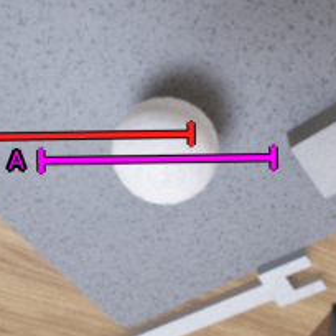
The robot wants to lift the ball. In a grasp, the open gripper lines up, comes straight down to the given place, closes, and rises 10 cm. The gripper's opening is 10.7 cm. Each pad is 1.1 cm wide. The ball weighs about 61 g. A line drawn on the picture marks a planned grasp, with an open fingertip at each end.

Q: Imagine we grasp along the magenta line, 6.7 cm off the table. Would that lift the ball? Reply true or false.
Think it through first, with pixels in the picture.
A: Open fingertips: (41, 160) and (273, 157)
Way in: clear.
Between the pads: nothing. They close 1.1 cm short of it.
Answer: false
